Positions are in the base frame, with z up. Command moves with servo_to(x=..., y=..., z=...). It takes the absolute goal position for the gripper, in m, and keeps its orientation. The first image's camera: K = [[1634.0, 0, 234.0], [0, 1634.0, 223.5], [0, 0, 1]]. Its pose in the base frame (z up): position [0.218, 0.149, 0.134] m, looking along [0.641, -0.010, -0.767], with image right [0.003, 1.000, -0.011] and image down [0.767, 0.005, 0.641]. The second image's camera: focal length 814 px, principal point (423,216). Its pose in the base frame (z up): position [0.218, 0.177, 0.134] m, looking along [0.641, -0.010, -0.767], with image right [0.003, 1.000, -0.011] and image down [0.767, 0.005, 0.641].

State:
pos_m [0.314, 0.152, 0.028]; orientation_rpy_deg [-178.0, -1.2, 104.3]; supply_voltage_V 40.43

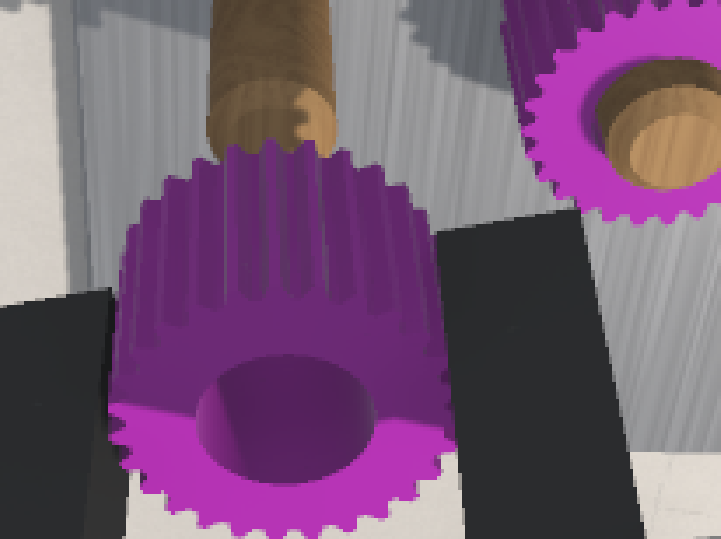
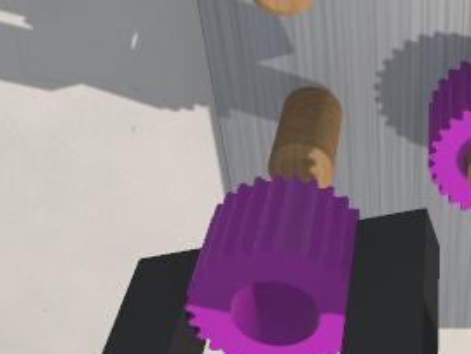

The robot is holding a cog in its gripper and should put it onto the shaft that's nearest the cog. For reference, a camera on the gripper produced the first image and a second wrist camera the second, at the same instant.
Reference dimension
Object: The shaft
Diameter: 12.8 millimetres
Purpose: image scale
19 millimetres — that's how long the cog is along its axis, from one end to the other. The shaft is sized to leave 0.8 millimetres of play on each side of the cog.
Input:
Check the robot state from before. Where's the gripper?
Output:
[0.314, 0.152, 0.028]
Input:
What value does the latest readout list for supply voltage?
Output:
40.43 V
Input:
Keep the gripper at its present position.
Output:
servo_to(x=0.314, y=0.152, z=0.028)
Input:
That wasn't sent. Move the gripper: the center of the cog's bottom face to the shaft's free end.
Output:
servo_to(x=0.313, y=0.151, z=0.011)
